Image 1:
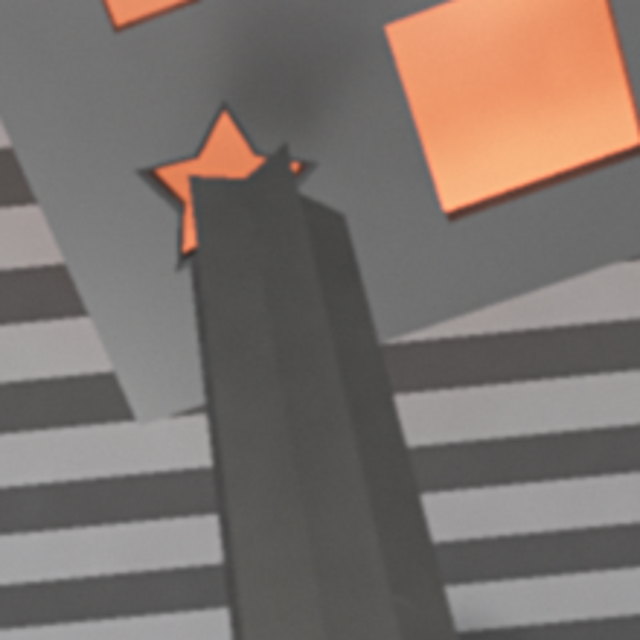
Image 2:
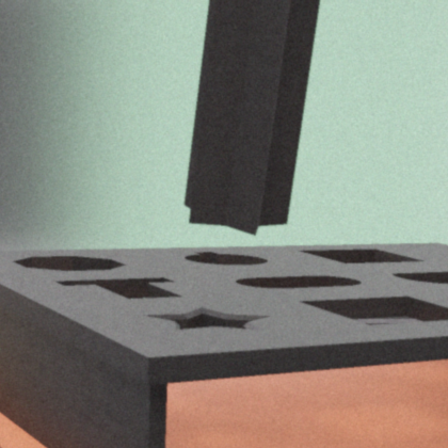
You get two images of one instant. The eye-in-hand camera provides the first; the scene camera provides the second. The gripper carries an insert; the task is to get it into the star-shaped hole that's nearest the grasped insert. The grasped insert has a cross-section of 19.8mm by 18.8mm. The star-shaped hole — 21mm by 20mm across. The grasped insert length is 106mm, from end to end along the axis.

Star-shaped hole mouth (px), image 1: [228, 196]
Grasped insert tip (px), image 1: [258, 218]
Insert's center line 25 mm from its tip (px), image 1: [280, 332]
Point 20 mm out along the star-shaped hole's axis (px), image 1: [229, 250]
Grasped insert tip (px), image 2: [231, 218]
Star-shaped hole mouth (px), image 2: [210, 319]
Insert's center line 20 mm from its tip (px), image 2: [246, 113]
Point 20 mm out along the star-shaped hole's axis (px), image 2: [214, 211]
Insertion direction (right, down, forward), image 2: [-0.06, 0.99, 0.14]
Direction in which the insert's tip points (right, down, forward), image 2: [-0.18, 0.94, 0.29]
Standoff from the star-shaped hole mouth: 18.4 mm
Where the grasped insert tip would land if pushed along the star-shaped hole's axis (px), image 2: [228, 316]
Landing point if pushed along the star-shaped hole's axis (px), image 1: [255, 170]
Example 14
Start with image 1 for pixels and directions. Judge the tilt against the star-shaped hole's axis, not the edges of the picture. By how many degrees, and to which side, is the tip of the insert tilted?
4° to the left
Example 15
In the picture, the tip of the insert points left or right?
left
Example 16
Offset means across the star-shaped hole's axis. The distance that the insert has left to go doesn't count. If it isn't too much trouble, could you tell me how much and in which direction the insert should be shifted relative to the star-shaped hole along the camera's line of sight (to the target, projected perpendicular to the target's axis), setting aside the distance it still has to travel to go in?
3.3 mm away from the camera
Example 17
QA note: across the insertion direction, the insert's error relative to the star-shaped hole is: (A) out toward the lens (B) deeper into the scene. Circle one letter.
A
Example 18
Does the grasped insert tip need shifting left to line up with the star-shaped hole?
Yes
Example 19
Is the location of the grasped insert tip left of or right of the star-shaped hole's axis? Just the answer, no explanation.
Right
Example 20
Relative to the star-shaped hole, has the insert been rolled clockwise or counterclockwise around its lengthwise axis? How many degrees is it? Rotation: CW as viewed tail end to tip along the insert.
Clockwise, 20°
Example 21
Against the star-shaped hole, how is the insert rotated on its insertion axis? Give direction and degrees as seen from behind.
Clockwise 20°
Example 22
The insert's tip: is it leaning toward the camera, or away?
toward
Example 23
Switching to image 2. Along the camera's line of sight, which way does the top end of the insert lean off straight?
Toward the camera
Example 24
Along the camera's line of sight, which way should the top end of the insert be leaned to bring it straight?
Away from the camera
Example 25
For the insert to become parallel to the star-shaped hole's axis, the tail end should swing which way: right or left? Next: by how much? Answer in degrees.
Left, 5°
